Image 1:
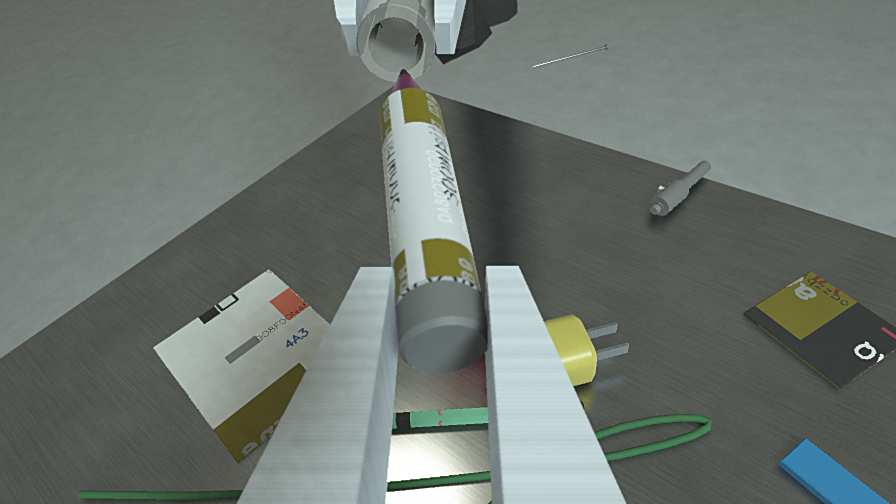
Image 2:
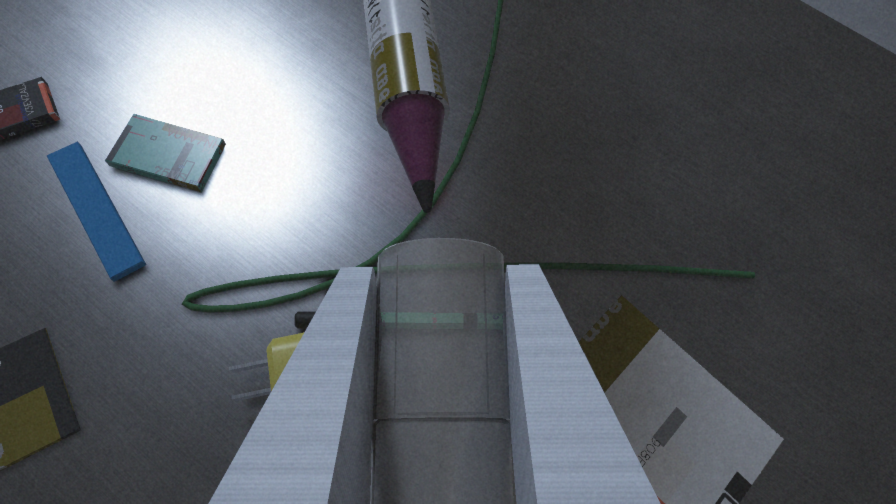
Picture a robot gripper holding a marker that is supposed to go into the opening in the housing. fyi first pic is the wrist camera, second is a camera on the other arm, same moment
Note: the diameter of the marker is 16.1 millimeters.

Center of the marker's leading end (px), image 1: (403,71)
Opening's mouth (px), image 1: (395,45)
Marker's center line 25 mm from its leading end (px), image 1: (410,118)
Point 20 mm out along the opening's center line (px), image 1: (390,73)
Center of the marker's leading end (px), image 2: (427,210)
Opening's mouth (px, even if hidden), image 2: (440,258)
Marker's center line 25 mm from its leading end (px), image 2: (412,110)
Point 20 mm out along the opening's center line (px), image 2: (440,163)
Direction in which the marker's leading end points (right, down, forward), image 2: [0.14, 0.91, -0.38]
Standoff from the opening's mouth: 11 mm
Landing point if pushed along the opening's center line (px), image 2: (427,263)
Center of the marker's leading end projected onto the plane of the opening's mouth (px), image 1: (405,56)
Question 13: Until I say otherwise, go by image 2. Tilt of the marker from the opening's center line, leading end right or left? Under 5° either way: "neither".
Right
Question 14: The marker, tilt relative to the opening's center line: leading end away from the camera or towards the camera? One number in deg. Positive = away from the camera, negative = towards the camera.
-5
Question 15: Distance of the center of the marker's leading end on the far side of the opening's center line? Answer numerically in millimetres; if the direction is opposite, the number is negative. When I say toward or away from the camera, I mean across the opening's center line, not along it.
3
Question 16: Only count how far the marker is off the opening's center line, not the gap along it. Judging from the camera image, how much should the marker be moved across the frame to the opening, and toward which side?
3 mm toward the right
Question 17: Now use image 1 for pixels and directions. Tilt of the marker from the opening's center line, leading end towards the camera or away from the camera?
Towards
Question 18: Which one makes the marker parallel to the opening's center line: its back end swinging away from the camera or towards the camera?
Towards
